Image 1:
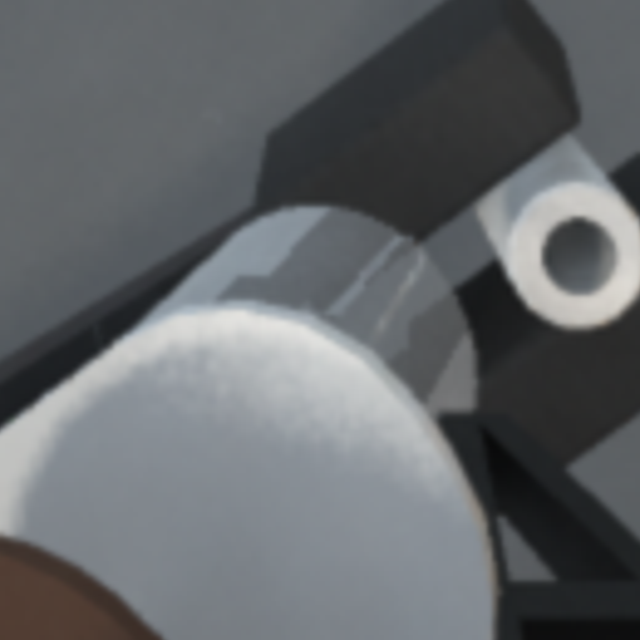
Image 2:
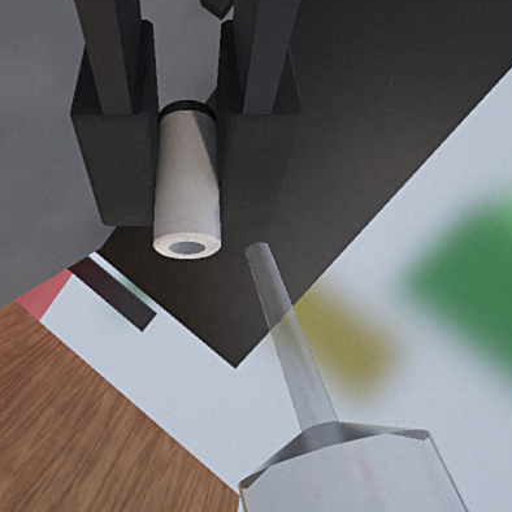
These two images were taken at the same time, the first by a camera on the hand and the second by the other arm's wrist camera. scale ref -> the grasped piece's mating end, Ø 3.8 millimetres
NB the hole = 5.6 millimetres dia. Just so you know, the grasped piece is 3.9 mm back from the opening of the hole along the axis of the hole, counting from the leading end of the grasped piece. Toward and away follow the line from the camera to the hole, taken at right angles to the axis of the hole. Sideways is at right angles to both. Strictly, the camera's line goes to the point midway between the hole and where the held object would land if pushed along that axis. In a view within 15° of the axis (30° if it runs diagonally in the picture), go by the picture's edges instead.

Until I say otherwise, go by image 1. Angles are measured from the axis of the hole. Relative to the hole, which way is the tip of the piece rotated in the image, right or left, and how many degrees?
Right, 15.0 degrees
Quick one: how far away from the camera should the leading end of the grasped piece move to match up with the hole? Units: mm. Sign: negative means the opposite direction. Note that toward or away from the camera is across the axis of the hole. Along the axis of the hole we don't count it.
7.2
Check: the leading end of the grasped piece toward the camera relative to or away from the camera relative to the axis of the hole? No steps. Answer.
toward
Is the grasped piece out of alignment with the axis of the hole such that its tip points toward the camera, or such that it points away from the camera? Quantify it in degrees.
away, 8.8 deg
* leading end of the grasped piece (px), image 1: (404, 257)
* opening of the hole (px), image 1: (579, 256)
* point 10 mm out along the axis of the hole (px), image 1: (606, 297)
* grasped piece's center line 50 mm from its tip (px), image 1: (211, 518)
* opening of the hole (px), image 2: (187, 248)
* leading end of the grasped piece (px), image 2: (256, 249)
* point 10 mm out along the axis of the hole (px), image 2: (187, 313)
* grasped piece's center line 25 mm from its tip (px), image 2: (335, 468)
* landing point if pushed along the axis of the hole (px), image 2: (254, 221)
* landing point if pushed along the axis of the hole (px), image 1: (398, 242)
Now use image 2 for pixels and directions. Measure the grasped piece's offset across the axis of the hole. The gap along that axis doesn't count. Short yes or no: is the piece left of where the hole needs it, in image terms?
No
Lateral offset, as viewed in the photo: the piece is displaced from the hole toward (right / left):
Right
